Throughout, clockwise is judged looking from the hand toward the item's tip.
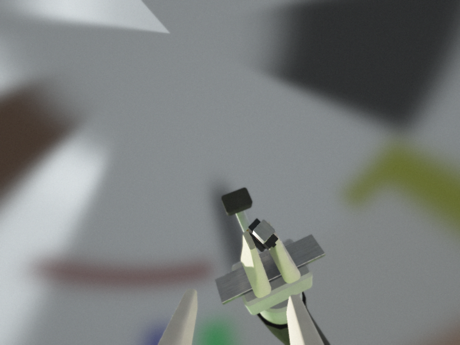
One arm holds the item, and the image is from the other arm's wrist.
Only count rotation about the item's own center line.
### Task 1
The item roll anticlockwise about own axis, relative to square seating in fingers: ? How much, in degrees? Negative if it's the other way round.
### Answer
-21.5
